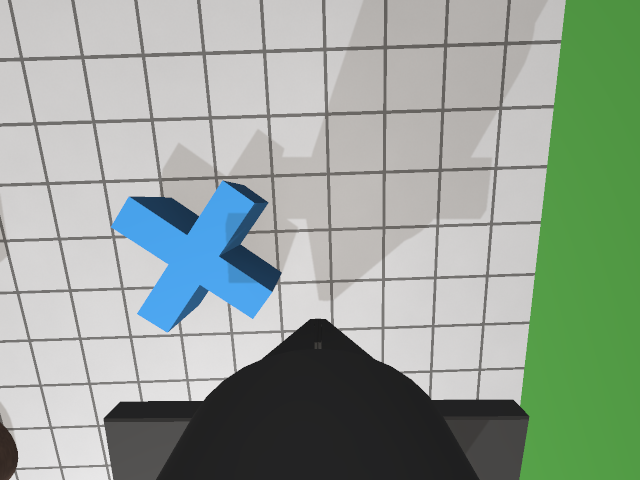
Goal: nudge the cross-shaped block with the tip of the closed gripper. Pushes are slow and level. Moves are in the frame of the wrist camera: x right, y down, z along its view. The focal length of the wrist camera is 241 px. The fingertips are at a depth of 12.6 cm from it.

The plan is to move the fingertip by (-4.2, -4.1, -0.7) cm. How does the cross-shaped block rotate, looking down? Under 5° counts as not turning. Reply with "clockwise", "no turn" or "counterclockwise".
counterclockwise

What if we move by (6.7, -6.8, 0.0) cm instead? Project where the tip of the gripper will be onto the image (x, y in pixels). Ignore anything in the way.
(446, 193)
